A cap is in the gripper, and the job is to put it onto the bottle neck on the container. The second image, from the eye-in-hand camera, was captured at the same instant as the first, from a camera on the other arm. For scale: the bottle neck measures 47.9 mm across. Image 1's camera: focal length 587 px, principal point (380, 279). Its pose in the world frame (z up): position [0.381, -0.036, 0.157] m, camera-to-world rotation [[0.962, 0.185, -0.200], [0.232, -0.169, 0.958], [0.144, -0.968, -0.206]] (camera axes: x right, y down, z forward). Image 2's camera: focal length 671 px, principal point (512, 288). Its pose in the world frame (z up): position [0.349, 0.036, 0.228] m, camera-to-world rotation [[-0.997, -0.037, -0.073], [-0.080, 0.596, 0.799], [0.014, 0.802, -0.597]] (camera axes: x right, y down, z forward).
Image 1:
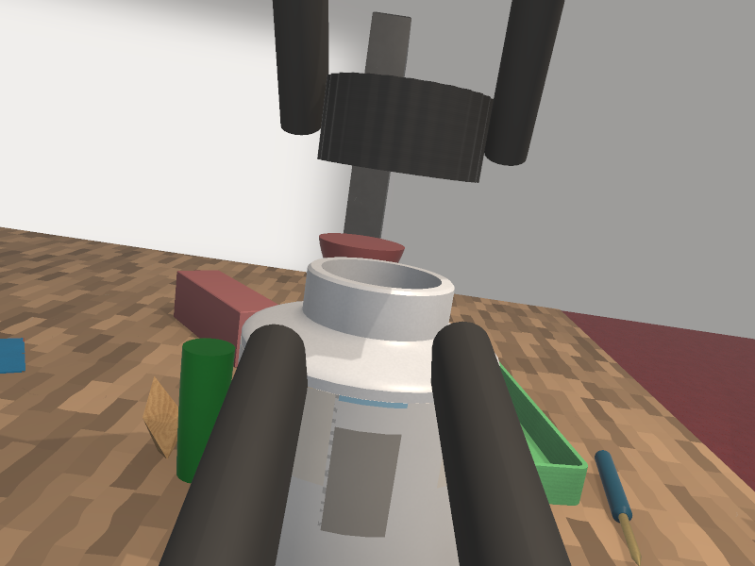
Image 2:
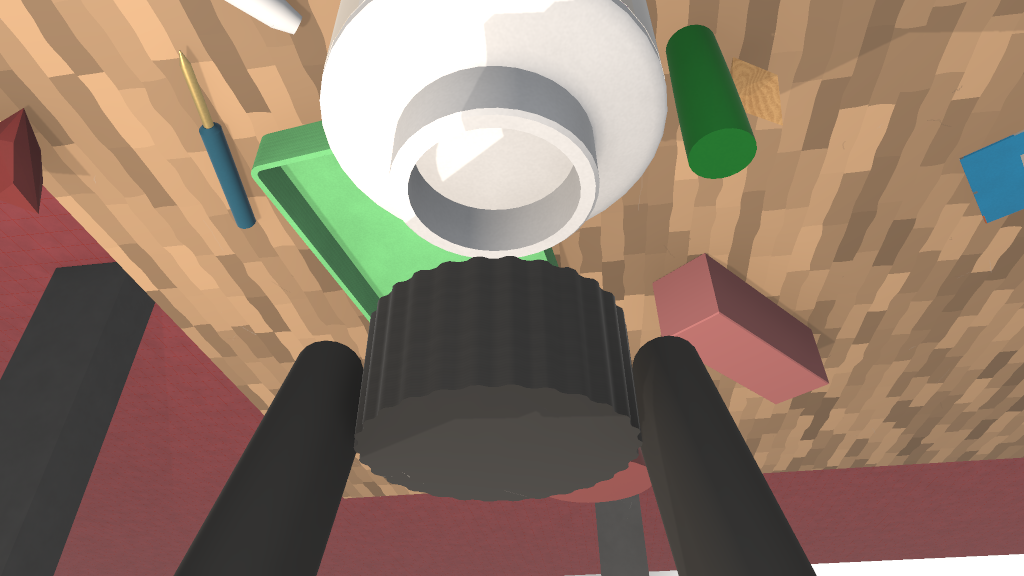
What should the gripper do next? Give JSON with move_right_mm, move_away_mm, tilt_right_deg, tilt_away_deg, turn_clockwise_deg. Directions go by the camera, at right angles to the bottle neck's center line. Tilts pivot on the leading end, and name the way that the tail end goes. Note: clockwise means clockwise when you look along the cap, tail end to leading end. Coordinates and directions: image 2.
{"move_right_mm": -0.8, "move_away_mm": -8.0, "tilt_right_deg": 0, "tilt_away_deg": 0, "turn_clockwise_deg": 0}
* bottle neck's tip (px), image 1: (381, 272)
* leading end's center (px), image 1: (398, 170)
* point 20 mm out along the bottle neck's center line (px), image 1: (390, 211)
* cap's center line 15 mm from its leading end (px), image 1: (405, 123)
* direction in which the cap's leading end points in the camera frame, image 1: [-0.14, 0.97, 0.21]
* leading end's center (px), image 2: (498, 336)
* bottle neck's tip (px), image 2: (494, 195)
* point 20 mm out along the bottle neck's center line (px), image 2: (494, 264)
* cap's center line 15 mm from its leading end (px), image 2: (498, 401)
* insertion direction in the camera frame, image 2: [-0.01, -0.80, 0.60]
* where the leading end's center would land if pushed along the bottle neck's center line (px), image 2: (498, 219)
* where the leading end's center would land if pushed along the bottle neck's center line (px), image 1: (383, 268)

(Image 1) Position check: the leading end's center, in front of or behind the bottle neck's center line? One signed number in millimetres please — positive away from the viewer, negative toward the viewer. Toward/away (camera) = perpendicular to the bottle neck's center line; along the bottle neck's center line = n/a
8

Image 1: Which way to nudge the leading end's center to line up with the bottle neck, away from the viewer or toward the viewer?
toward
